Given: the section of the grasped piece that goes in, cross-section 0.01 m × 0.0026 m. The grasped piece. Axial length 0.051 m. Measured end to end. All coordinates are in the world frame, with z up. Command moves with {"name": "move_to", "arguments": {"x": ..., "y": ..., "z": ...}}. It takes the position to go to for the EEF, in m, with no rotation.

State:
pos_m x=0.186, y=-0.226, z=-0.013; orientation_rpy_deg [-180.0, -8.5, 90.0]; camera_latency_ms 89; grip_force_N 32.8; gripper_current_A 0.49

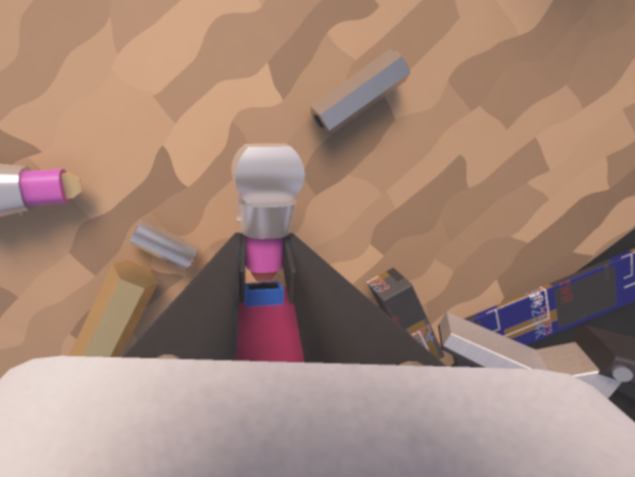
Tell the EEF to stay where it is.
{"name": "move_to", "arguments": {"x": 0.186, "y": -0.226, "z": -0.013}}
